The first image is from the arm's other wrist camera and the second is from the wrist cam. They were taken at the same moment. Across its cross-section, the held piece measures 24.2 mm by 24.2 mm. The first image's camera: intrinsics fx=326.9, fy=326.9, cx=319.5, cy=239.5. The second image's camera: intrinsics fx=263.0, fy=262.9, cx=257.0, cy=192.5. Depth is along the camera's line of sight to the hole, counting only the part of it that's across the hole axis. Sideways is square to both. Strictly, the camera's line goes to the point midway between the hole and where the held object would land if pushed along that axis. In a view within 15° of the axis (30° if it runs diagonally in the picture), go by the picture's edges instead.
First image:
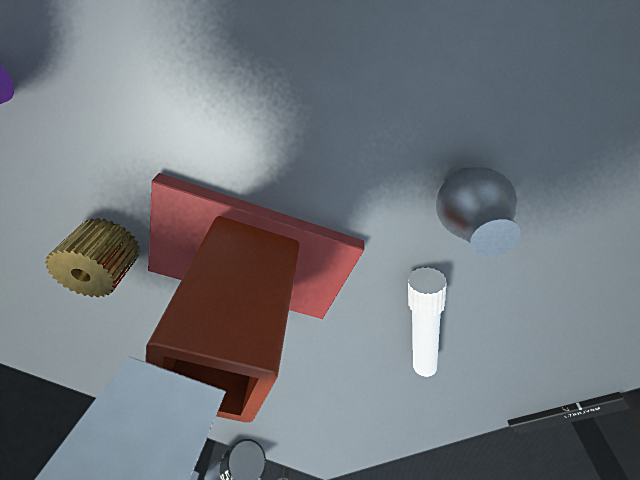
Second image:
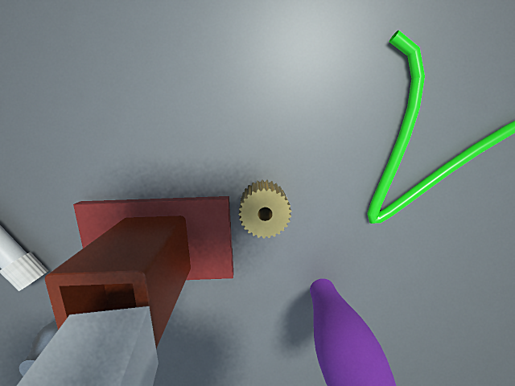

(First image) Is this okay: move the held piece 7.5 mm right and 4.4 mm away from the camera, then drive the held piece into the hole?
No. Swing the held piece's tail end 7° right, pivoting on its leading end. Then make that move, and push it straight in.
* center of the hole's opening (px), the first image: [206, 389]
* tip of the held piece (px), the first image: [173, 396]
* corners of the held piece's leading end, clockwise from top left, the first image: [130, 356], [224, 390], [208, 430], [128, 401]
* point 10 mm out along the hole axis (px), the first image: [193, 426]
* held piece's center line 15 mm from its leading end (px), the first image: [137, 460]
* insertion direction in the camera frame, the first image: [0.06, -0.62, 0.78]
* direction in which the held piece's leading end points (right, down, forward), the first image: [0.16, -0.55, 0.82]
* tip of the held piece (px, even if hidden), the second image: [116, 339]
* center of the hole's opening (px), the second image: [102, 315]
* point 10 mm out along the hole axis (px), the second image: [84, 337]
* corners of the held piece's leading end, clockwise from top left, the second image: [72, 314], [148, 306], [157, 361], [87, 370]
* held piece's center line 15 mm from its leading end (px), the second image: [97, 382]
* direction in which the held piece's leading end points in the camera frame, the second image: [-0.14, -0.28, 0.95]
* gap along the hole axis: 5.9 mm
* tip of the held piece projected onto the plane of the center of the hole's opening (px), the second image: [125, 326]
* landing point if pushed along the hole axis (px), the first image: [181, 375]
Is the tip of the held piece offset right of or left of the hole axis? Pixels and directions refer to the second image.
right
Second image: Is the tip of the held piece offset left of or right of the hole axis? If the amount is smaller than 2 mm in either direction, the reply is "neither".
right
